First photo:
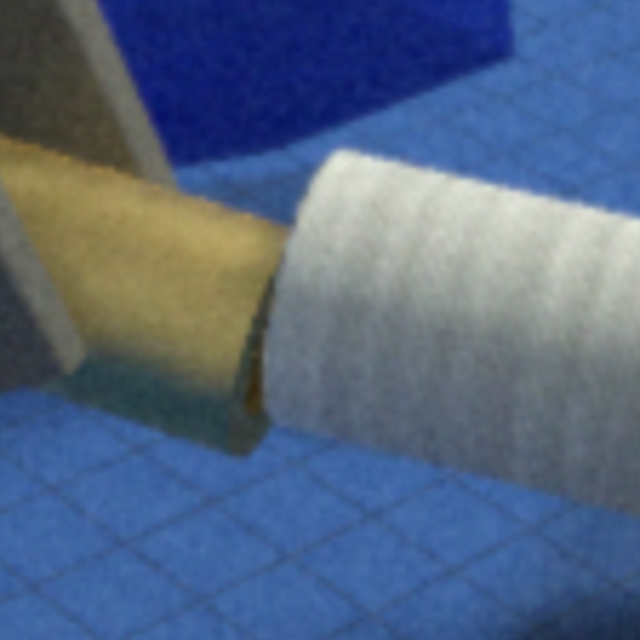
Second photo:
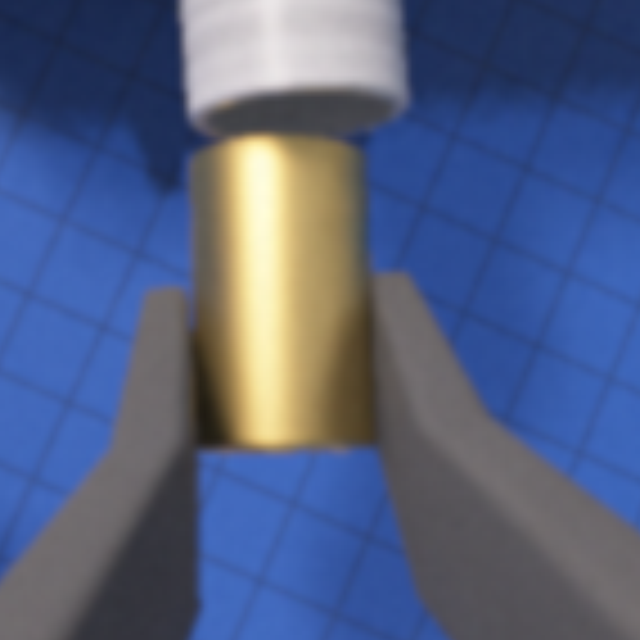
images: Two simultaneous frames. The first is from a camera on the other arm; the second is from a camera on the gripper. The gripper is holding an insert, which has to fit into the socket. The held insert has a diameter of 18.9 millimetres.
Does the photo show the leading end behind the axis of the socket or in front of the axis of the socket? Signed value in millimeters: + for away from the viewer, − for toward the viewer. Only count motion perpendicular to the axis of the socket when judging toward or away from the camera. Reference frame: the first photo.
+6
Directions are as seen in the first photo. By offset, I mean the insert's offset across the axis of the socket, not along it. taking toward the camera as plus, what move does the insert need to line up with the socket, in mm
+6 mm
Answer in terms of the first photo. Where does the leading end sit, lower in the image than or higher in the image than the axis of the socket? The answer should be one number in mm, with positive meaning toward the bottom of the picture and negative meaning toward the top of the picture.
+5
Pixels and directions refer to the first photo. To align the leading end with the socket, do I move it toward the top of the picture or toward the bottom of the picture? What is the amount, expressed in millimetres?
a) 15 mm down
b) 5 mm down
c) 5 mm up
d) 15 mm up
c
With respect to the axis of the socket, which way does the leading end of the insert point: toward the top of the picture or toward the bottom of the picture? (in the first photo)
Down
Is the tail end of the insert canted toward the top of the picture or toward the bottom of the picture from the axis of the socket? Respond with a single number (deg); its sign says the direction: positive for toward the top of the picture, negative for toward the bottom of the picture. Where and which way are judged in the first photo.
+4
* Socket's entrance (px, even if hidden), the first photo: (308, 286)
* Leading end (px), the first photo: (275, 346)
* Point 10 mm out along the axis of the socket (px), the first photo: (190, 257)
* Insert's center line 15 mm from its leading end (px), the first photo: (107, 291)
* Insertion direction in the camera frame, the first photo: [0.95, 0.21, -0.23]
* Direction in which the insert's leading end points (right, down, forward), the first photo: [0.93, 0.27, -0.25]
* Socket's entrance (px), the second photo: (299, 116)
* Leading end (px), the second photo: (278, 162)
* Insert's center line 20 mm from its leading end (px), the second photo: (283, 349)
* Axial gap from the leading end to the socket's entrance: 3 mm
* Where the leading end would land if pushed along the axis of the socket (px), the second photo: (276, 135)
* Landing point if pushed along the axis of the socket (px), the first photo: (308, 354)
